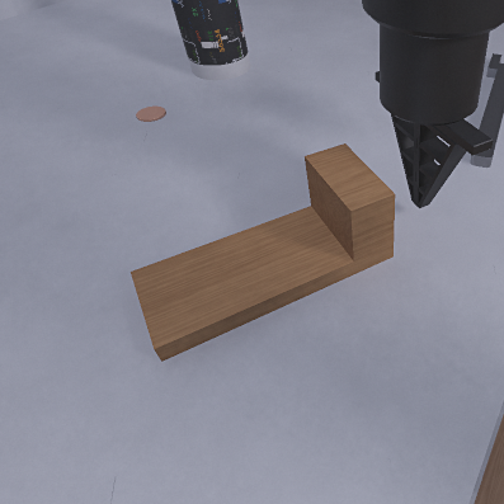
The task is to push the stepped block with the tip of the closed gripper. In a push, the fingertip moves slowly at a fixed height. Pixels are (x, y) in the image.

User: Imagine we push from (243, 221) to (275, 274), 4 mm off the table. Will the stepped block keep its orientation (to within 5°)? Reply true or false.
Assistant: false
